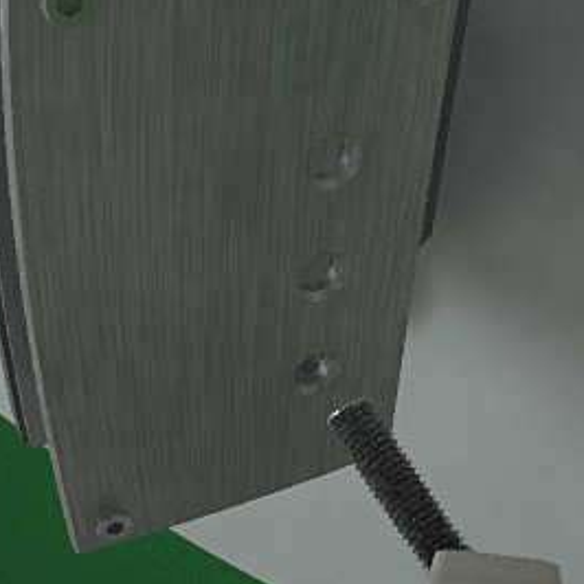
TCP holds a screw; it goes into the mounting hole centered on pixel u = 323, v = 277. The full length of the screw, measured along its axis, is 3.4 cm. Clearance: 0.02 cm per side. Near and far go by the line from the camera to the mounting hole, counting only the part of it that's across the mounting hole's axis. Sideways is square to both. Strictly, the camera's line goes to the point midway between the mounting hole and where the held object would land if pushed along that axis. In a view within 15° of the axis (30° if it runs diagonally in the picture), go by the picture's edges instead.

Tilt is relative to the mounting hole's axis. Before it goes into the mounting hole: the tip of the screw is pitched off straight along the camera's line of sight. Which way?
Toward the lens
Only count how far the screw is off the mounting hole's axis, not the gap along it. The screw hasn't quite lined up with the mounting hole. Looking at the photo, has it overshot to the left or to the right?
It has overshot to the left.
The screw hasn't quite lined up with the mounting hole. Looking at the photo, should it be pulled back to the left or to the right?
It should be pulled back to the right.
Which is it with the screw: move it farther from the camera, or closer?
Move it farther from the camera, 5.4 mm.
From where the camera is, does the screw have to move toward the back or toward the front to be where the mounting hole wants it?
back
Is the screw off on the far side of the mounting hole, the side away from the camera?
No
